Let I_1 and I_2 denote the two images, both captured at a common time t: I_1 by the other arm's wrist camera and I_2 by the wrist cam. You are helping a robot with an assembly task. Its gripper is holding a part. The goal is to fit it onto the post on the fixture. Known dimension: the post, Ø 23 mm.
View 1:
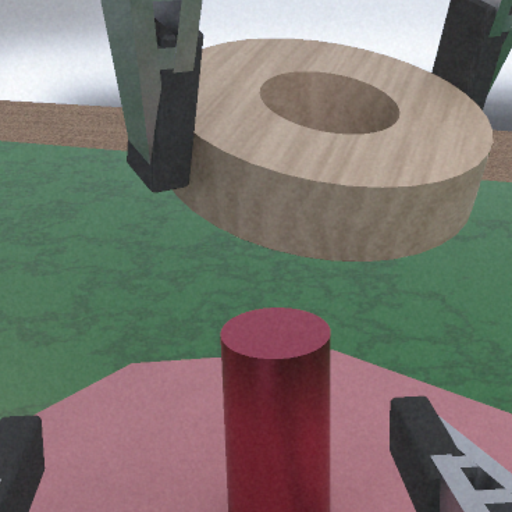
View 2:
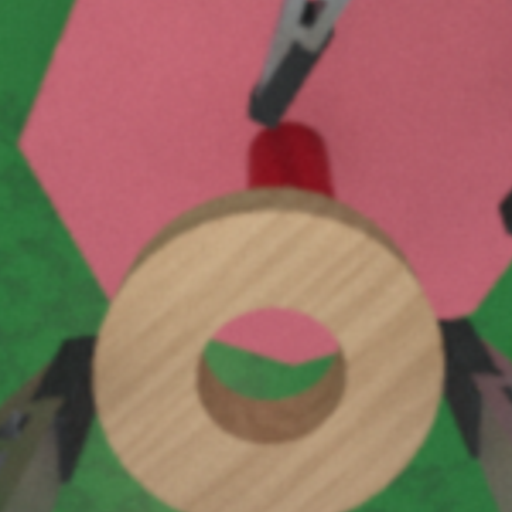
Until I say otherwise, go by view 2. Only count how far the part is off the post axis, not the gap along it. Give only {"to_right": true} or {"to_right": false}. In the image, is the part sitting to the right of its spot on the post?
{"to_right": false}
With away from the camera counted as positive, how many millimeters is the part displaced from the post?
-7 mm
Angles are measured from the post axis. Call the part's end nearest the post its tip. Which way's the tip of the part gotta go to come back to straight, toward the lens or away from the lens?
Toward
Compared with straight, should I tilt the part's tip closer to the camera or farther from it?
Closer to the camera.
